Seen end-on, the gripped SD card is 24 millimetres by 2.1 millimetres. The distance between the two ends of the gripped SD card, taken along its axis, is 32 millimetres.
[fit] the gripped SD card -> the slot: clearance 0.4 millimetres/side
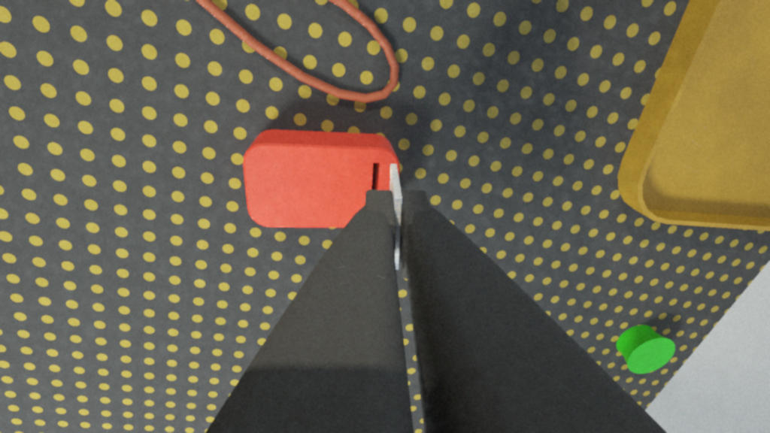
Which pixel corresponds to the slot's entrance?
(374, 189)
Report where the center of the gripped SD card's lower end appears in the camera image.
(392, 194)
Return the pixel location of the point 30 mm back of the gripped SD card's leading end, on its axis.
(396, 232)
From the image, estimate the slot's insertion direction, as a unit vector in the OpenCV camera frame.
[-0.12, -0.45, 0.89]
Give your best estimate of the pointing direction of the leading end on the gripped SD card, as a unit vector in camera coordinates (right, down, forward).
[-0.02, -0.43, 0.90]
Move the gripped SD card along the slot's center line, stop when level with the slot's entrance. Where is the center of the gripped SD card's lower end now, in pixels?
(384, 172)
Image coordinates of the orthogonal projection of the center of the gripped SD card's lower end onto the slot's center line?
(380, 214)
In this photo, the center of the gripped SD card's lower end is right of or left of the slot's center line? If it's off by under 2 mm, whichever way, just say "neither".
right
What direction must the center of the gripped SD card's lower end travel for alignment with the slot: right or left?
left
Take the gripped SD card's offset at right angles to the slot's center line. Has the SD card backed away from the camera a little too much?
No
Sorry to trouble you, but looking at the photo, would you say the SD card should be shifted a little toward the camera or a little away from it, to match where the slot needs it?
away
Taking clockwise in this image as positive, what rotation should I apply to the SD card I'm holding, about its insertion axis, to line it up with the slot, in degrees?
+3°
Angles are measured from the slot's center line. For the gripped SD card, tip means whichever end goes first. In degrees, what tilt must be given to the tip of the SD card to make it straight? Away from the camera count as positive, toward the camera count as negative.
-3°
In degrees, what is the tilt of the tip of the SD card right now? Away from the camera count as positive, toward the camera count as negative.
+3°
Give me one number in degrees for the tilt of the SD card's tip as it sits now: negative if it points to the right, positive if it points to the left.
-5°
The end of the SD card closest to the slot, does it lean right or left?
It leans right.
